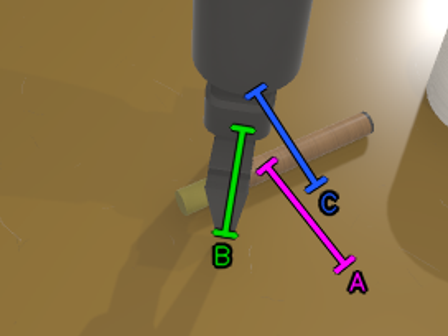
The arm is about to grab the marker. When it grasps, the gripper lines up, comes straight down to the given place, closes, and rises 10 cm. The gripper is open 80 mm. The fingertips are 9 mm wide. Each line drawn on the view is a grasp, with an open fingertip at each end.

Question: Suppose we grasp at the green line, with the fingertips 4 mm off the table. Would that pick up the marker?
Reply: Yes.
